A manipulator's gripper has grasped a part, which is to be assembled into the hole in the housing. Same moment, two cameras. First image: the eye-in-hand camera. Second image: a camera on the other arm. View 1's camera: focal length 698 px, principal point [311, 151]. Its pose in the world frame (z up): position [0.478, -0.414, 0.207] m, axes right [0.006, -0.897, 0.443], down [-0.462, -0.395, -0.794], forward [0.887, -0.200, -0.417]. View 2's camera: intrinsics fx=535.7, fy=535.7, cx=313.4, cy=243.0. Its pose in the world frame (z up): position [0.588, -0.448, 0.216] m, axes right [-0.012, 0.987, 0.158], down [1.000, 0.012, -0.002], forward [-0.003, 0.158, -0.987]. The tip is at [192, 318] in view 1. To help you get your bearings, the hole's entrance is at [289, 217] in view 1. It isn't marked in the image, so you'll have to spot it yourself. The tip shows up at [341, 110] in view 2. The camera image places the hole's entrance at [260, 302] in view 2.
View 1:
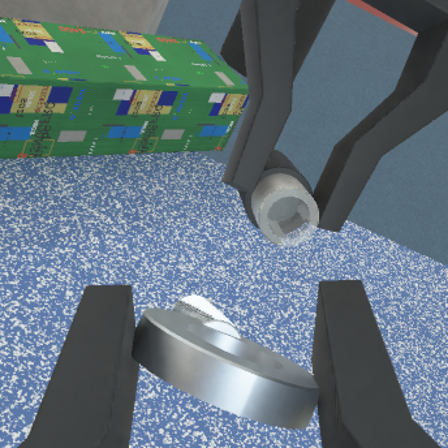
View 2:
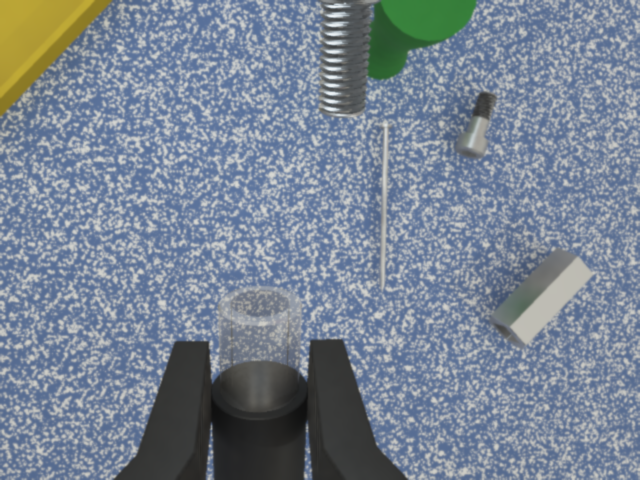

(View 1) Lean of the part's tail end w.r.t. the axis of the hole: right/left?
Right

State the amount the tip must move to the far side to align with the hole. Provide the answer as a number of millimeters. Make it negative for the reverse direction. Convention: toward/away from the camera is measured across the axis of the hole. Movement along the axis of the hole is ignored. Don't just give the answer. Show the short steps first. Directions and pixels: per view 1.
View 1: tip at [192, 318], hole at [289, 217]
View 2: tip at [341, 110], hole at [260, 302]
Let g be the gap along the axis, d the offset away from view 1's camera, and s the offset to the right in view 1
s ≈ -21.4 mm
In view 1 it looks 5.9 mm out along the axis: 0.29 g + 0.92 d + 0.25 s = 5.9
In view 2 it looks 31.5 mm out along the axis: 0.89 g + 0.34 d - 0.31 s = 31.5
Solving: g = 26.5 mm, d = 3.9 mm
Answer: -3.9

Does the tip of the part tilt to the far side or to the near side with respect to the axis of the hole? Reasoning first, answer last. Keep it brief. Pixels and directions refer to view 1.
If it were straight, the part would be seen about 22° from end-on
It's seen about 14° from end-on
Its tail end leans 22 - 14 = 8° to the near side, so its tip points to the far side
Answer: Far side
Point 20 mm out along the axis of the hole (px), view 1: [306, 246]
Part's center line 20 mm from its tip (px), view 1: [214, 348]
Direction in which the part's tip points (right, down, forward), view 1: [-0.31, 0.03, 0.95]
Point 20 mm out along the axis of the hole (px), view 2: [260, 172]
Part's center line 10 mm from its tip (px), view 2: [344, 47]
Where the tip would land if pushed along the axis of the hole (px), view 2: [333, 258]
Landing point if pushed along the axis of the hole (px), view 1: [190, 266]
